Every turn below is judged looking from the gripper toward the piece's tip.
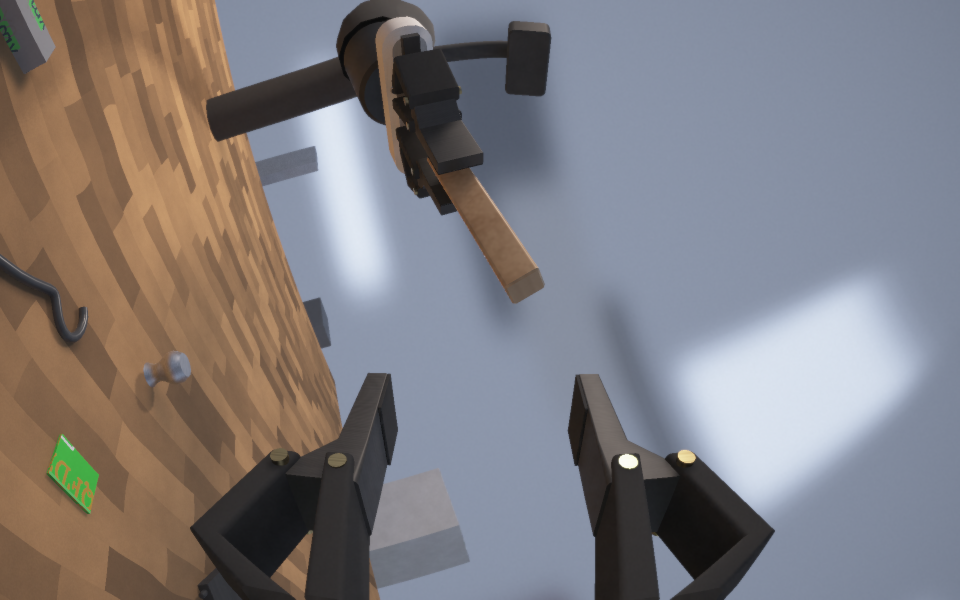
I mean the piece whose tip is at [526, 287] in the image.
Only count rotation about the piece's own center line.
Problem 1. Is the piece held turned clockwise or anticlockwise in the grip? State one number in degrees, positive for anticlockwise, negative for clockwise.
-20
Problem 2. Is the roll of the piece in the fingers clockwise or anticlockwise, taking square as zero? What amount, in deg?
Clockwise, 20 degrees
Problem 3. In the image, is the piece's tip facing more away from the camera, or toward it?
Toward
